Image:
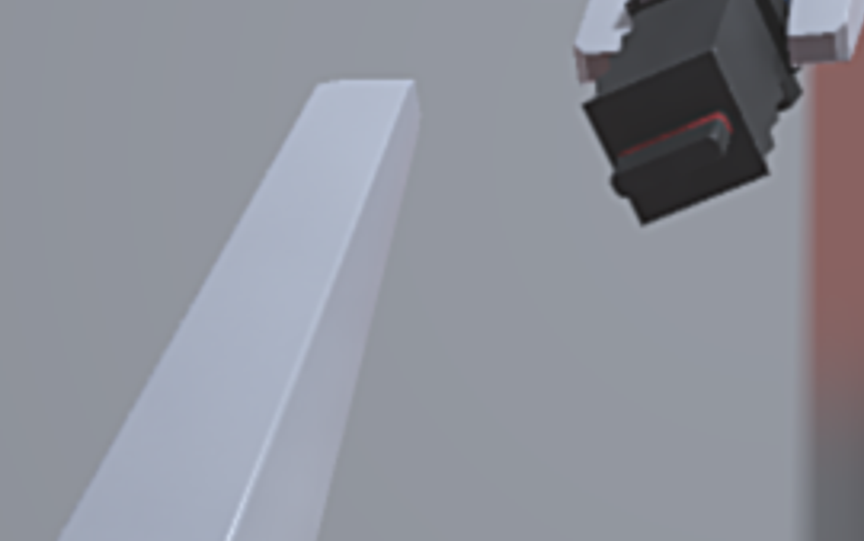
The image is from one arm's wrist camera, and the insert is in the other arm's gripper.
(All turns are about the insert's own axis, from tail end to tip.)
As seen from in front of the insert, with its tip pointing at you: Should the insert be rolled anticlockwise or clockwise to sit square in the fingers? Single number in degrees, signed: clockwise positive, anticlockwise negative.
+18
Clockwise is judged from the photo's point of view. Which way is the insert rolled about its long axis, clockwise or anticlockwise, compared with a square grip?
Anticlockwise
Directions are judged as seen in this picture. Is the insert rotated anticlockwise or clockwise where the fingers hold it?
Anticlockwise
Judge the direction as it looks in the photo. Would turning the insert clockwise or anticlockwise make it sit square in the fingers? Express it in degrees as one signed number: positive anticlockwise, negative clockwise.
-18
